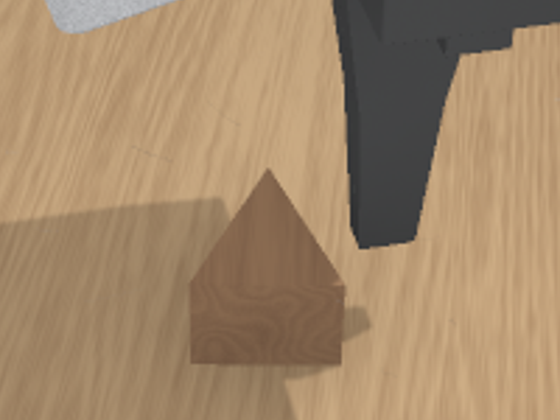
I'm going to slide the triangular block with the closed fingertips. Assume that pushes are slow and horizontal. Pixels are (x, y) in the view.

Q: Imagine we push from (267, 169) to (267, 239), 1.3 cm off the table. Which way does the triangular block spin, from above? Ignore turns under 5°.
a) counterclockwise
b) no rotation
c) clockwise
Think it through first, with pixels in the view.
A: In the view, it goes mostly down.
The center of mass is at (267, 284).
The push's line passes through the center of mass.
Pushing down, through the center of mass, slides it with almost no turn.
Answer: b
